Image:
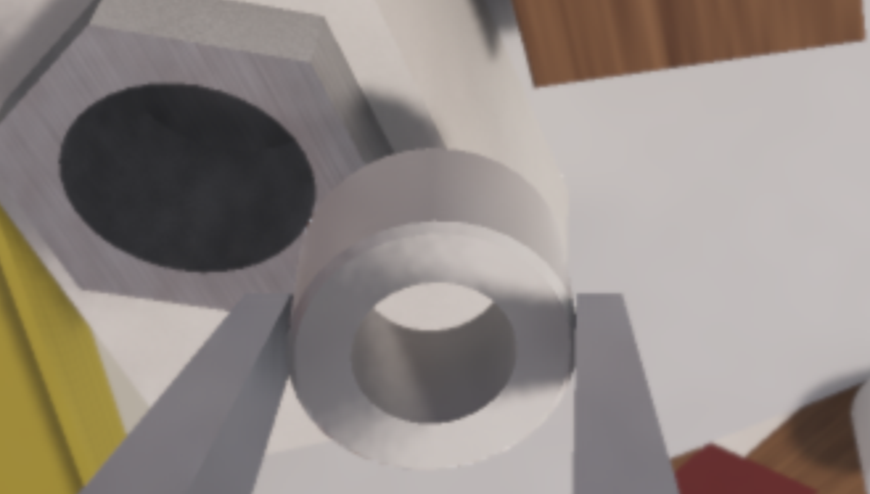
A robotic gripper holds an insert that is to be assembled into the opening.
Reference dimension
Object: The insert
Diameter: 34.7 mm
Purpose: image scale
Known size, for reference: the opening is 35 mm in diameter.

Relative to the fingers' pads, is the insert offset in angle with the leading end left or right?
Left
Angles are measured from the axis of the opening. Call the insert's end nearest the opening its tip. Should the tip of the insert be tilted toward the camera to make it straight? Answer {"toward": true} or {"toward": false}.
{"toward": true}
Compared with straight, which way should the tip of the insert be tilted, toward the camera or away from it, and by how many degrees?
Toward the camera, 15°
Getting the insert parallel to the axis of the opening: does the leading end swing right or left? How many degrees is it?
3 degrees right
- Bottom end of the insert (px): (433, 266)
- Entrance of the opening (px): (188, 182)
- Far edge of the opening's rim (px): (172, 269)
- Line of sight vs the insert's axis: 32 degrees
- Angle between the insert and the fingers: 7 degrees
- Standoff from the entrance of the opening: 12.4 mm
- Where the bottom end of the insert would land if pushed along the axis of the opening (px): (441, 200)
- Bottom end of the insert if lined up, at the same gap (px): (164, 247)
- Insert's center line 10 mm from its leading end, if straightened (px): (425, 324)
